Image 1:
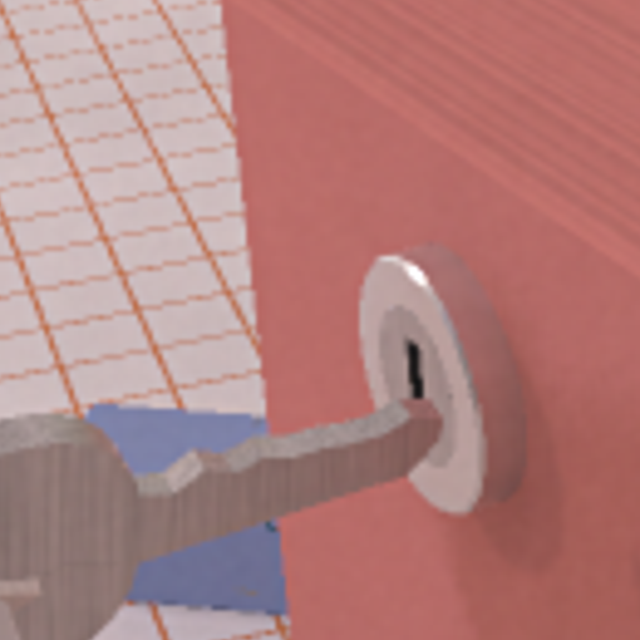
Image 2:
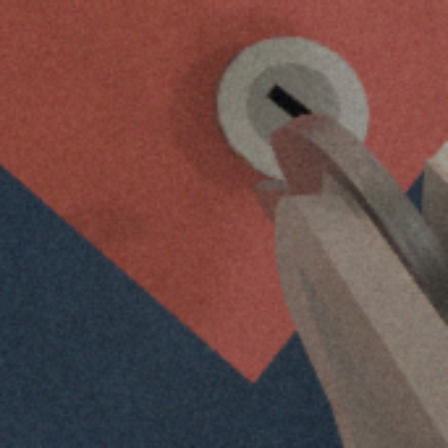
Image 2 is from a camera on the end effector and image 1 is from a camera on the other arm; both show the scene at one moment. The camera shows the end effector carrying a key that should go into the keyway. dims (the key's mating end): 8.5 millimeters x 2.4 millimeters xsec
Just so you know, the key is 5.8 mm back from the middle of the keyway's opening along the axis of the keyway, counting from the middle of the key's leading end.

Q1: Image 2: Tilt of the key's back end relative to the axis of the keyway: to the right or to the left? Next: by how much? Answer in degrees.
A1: 0°
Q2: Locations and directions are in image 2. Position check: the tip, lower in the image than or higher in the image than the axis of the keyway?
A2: lower
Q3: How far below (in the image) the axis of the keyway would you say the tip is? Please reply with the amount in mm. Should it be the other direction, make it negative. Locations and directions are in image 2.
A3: +15
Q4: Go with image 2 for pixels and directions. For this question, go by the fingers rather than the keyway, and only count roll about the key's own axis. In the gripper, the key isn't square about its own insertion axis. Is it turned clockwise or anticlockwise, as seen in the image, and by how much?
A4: anticlockwise, 24°
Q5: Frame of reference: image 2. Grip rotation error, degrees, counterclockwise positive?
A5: +24°
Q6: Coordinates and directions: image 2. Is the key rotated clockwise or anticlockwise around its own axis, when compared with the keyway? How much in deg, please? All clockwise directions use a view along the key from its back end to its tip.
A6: 20° clockwise
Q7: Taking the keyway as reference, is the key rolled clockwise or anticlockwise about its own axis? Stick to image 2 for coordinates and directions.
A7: clockwise
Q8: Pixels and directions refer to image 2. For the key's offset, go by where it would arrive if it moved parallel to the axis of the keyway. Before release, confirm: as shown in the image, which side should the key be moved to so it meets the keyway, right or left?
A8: Right
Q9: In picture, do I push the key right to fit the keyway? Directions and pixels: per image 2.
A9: Yes
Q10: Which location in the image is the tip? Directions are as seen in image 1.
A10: [435, 419]
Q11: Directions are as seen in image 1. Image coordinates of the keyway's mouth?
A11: [417, 386]
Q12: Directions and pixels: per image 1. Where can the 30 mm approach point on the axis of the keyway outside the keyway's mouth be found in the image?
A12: [97, 487]
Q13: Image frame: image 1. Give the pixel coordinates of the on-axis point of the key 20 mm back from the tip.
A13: [212, 490]
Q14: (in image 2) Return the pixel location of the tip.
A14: [269, 207]
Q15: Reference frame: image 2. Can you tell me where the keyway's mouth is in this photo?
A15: [293, 107]
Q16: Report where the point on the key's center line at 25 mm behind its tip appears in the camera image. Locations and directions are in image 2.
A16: [321, 218]
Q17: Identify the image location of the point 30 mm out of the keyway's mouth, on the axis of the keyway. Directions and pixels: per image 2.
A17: [360, 96]
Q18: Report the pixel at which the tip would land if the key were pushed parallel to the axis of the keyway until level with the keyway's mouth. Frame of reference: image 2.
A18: [260, 205]
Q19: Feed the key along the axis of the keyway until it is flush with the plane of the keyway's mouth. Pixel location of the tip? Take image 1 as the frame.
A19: [496, 399]
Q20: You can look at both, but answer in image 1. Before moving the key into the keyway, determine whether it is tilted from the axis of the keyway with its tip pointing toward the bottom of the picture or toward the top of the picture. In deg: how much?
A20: 0°
